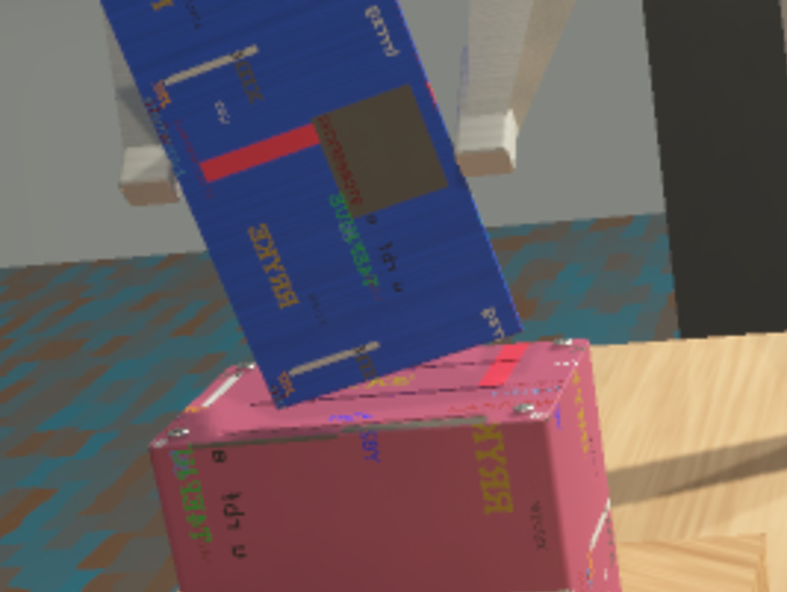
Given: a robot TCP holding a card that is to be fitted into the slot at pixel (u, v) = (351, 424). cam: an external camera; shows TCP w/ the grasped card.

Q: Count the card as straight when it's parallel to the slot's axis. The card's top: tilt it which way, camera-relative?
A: Toward the camera.
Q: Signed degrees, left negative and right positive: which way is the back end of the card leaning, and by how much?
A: -12°
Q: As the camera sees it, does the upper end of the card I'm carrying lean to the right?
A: No
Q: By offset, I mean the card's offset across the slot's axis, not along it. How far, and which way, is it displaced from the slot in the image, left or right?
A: 11.1 mm right
